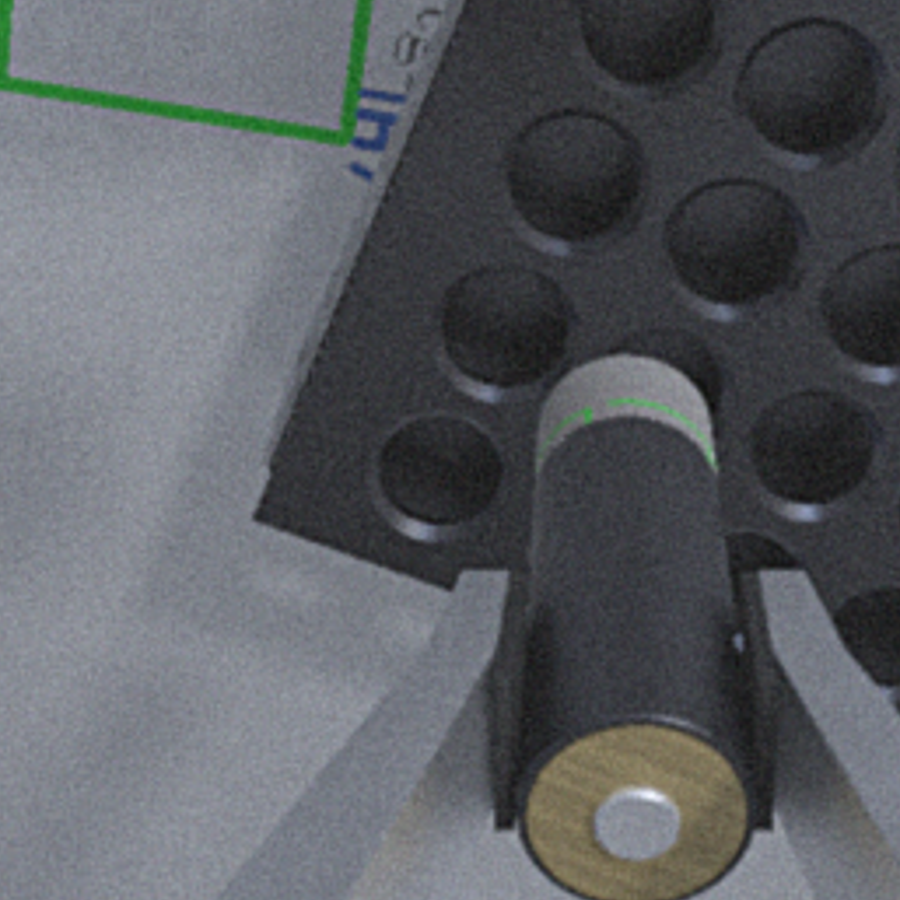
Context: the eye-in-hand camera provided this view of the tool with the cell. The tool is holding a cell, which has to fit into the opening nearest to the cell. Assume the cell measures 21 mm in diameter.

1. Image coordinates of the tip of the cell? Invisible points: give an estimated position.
(624, 432)
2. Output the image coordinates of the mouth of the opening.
(574, 184)
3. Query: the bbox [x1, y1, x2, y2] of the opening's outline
[508, 120, 640, 245]
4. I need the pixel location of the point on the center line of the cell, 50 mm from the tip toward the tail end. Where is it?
(632, 678)
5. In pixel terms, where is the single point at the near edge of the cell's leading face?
(620, 354)
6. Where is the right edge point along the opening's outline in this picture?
(640, 180)
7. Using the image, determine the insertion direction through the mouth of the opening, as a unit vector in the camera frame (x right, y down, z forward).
[-0.04, -0.36, 0.93]
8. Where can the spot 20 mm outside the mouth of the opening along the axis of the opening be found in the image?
(575, 224)
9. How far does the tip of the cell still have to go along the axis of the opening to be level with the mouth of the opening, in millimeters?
89 mm
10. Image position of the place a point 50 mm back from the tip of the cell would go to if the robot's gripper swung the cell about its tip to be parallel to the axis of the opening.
(643, 664)
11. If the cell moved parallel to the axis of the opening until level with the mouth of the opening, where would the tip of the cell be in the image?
(605, 195)
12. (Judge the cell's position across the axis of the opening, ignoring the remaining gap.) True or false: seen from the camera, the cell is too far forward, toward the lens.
False
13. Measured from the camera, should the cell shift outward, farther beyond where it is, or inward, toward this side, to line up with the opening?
Inward
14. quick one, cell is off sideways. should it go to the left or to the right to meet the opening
to the left
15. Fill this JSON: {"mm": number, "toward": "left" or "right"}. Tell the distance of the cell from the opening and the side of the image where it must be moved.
{"mm": 5, "toward": "left"}
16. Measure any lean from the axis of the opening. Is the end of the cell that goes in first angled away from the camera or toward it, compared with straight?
toward
